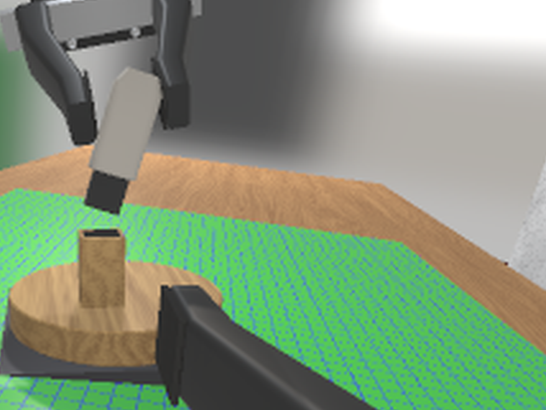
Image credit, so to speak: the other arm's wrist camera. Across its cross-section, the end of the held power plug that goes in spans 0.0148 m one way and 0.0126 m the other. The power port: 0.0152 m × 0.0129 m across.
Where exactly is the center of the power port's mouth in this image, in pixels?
[101, 233]

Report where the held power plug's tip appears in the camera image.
[100, 209]

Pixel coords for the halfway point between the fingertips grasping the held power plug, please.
[129, 115]

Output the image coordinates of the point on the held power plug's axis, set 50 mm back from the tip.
[137, 87]

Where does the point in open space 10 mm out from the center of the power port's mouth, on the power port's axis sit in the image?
[101, 209]

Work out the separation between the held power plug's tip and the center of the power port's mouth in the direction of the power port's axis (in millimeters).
9.6 mm

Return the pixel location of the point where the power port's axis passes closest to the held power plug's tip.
[101, 210]

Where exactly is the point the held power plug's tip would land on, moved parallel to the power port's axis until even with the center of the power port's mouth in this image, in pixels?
[100, 231]

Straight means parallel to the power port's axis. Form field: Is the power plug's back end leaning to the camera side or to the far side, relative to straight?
The back end leans 7° to the far side.

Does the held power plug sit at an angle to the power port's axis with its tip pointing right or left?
Left

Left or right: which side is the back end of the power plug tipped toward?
Right

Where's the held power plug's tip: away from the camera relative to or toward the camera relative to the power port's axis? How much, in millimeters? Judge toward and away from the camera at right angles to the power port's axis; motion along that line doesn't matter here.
Hard to tell from this view: somewhere between 1.0 mm toward and 17.0 mm away. A closer look or another angle would help.

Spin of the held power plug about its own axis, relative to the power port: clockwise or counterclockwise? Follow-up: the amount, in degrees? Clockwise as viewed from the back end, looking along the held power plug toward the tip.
Unclear from this view: probably between 8° clockwise and 26° counterclockwise. A closer look or another angle would help.
